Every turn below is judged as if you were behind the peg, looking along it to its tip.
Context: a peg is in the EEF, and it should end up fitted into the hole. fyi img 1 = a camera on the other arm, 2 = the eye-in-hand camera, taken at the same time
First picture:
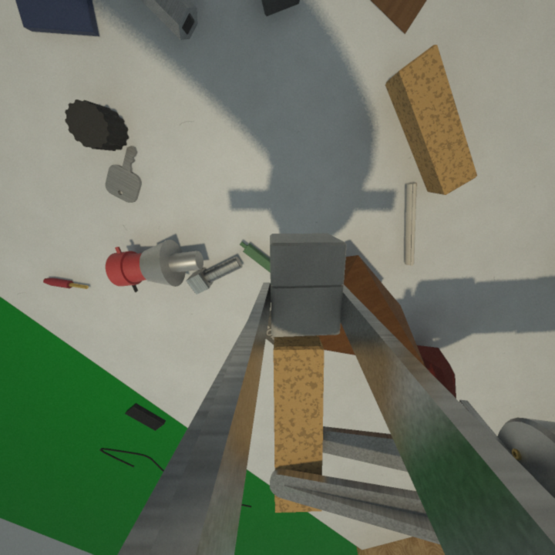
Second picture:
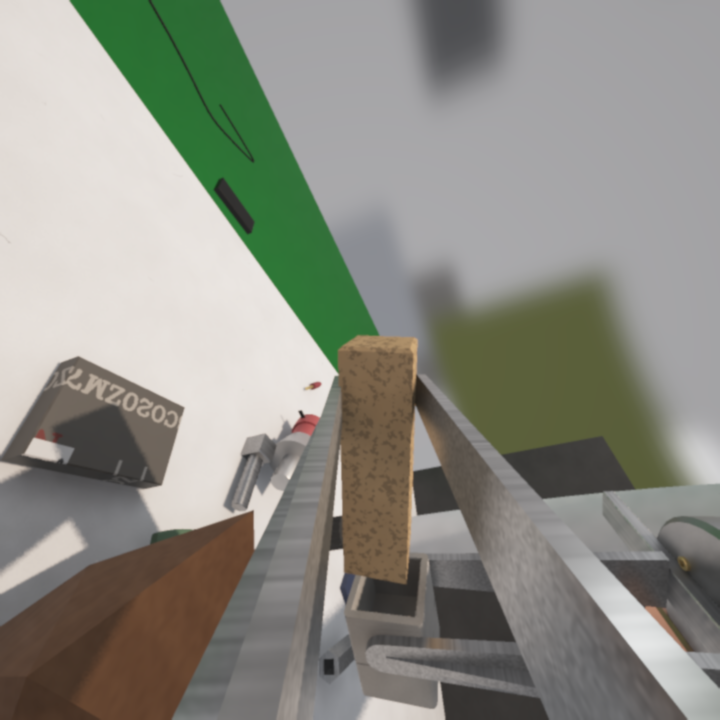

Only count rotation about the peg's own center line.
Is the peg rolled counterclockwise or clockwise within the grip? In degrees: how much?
Clockwise, 14°

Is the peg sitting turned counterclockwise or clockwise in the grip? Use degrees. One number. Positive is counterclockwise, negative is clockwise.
-14
